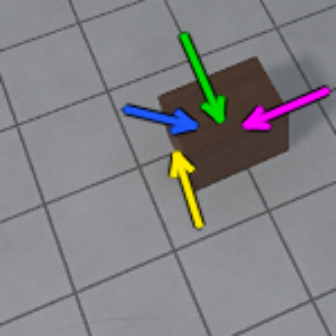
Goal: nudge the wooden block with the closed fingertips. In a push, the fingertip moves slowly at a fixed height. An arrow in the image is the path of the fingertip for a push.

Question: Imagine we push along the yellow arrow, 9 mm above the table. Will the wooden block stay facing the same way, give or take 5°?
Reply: No.
